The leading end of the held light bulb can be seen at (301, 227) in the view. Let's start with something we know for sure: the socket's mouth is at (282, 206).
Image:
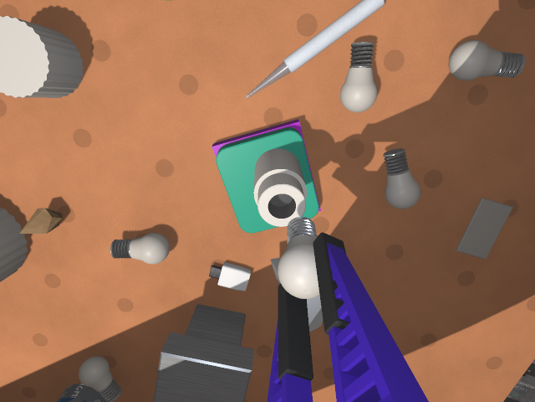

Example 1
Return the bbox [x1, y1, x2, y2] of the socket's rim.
[268, 193, 296, 218]
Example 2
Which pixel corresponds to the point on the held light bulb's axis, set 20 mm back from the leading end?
(304, 261)
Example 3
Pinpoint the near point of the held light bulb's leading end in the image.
(299, 216)
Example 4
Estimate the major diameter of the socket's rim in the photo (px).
28
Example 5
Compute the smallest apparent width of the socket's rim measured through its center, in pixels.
25
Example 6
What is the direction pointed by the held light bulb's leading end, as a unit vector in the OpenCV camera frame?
[0.02, -0.56, 0.83]
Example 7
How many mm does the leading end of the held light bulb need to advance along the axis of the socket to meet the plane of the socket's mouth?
13.1 mm
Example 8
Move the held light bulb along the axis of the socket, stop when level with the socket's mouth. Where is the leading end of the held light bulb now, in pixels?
(297, 212)
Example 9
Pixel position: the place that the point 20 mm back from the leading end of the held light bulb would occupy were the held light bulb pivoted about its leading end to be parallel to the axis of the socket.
(306, 256)
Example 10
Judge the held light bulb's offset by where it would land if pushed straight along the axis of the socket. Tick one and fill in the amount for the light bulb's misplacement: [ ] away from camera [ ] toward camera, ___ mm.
Away from camera, 4.2 mm
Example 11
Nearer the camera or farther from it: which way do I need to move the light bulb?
Nearer the camera.
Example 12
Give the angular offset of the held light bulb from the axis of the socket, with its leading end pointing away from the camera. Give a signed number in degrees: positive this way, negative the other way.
-7
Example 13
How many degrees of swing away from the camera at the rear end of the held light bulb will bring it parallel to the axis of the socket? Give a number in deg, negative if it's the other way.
-7
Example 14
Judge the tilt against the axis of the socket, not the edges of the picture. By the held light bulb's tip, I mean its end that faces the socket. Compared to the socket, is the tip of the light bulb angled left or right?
Right.
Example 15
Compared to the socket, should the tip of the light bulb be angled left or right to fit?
Left.
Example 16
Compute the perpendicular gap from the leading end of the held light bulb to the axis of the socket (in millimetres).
7.8
